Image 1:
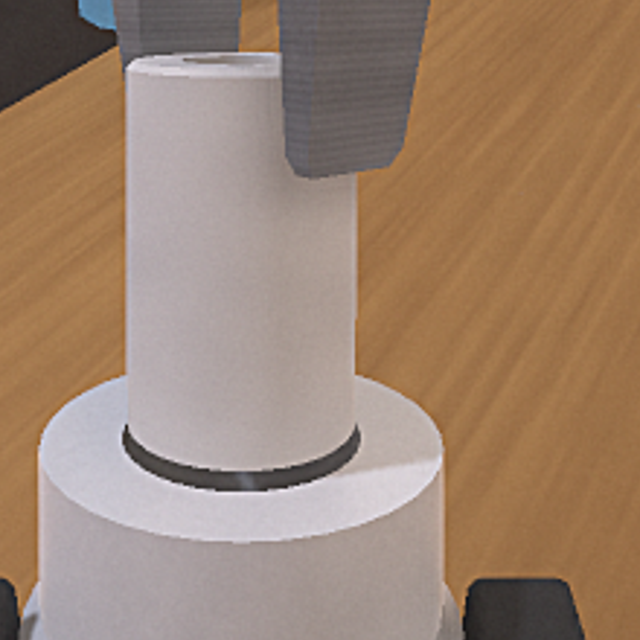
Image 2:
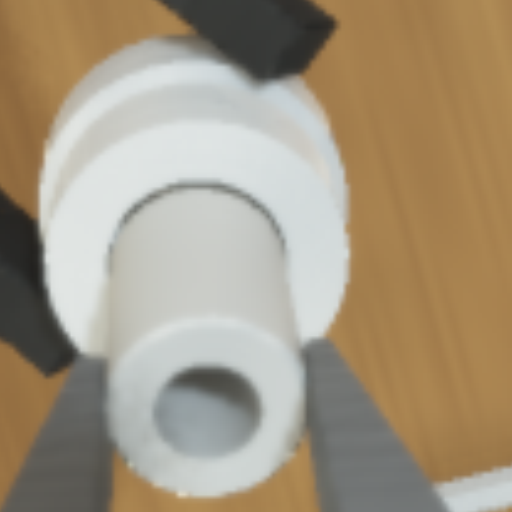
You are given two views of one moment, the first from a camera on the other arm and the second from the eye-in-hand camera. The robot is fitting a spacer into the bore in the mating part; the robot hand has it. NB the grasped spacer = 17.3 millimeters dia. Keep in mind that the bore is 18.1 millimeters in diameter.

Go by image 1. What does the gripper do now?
It's lined up and straight, so push it straight in.
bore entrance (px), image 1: (241, 432)
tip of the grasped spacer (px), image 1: (241, 416)
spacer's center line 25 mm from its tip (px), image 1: (241, 87)
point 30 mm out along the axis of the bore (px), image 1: (241, 37)
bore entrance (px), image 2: (197, 265)
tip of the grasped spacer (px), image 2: (197, 270)
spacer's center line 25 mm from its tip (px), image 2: (207, 400)
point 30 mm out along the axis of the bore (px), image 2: (208, 423)
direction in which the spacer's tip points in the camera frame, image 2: [-0.02, -0.49, 0.87]
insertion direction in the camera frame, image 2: [-0.02, -0.49, 0.87]
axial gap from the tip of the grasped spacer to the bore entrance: 1 mm
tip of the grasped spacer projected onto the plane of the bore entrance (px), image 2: (197, 265)
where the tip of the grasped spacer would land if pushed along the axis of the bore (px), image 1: (241, 432)
